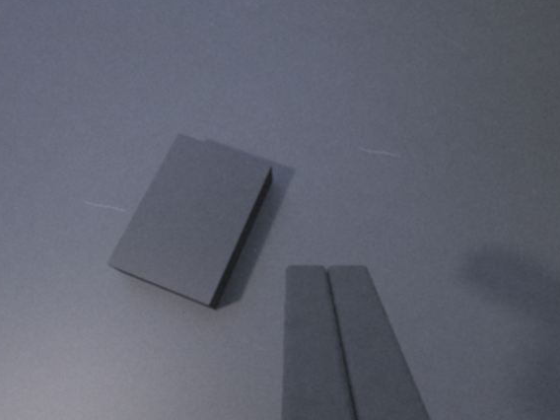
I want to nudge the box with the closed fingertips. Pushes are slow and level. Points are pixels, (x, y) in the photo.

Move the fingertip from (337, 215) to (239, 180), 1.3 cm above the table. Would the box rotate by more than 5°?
Yes
